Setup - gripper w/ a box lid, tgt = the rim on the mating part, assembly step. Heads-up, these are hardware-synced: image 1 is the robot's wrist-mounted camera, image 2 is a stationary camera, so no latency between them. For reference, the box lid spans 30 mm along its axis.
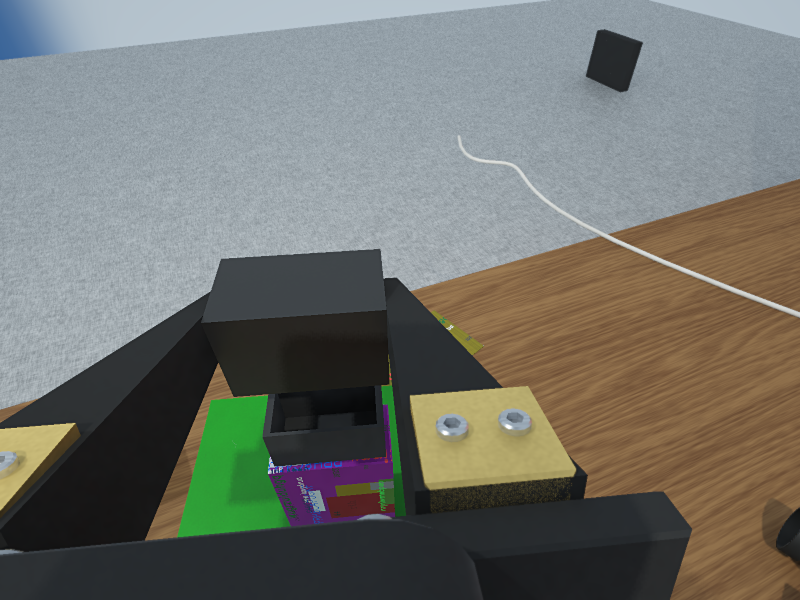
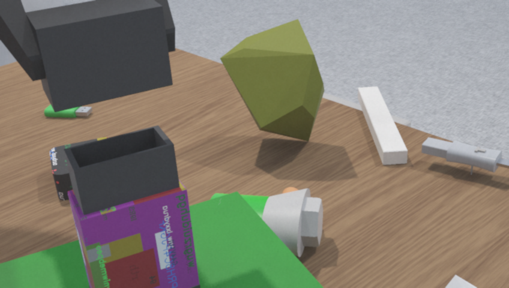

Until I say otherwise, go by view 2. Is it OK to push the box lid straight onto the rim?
Yes. It's lined up and straight, so slide it straight on.

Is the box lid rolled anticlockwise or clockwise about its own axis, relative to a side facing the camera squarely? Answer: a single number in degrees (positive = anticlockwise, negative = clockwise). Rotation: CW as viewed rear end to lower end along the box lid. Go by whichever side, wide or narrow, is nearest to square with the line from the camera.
10
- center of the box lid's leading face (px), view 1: (314, 357)
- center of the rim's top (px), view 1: (324, 405)
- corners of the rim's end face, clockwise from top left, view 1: (269, 386), (380, 377), (384, 426), (262, 437)
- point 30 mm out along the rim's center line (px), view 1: (312, 346)
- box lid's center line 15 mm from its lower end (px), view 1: (307, 322)
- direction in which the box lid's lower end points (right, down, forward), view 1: [0.01, 0.73, 0.69]
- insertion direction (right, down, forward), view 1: [0.01, 0.73, 0.69]
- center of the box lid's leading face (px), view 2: (107, 87)
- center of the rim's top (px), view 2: (118, 146)
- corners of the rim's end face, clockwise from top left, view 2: (63, 149), (158, 125), (173, 144), (73, 170)
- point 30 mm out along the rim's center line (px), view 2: (105, 74)
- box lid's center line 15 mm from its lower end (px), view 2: (100, 49)
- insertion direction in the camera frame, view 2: [0.07, 0.88, 0.46]
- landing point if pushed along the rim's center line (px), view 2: (118, 146)
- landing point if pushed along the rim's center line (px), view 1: (324, 405)

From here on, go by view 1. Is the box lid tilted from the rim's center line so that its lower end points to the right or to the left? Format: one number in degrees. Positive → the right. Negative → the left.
0
